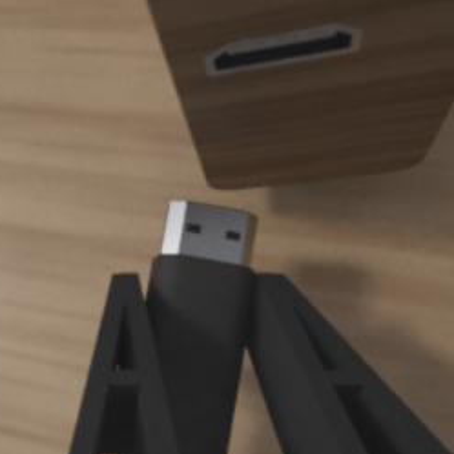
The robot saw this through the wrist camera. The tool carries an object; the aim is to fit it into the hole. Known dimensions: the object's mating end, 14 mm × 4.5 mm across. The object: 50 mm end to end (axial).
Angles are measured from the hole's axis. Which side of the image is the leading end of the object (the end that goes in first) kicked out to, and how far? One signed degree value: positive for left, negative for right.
-12°
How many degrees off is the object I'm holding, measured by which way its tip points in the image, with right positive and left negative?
12°
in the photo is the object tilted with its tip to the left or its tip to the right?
right
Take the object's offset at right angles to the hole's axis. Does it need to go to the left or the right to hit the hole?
right
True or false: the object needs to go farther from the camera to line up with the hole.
False
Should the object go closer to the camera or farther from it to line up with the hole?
Closer
